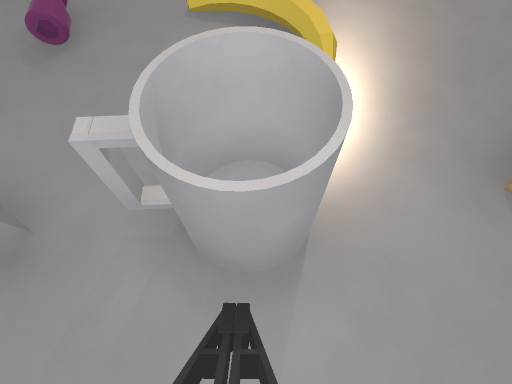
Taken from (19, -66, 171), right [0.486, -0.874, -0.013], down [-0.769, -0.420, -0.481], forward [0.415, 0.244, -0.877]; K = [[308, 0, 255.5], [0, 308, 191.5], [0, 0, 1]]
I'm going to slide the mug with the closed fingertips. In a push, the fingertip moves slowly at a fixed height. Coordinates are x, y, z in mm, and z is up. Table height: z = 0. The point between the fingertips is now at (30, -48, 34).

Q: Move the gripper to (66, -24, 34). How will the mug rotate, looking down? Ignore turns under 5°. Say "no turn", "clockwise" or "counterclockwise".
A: no turn

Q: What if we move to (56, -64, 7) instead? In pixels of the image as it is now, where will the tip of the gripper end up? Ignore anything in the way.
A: (291, 287)

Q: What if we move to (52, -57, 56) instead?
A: (282, 260)

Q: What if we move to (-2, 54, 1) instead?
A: (51, 279)

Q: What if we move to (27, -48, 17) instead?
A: (235, 322)
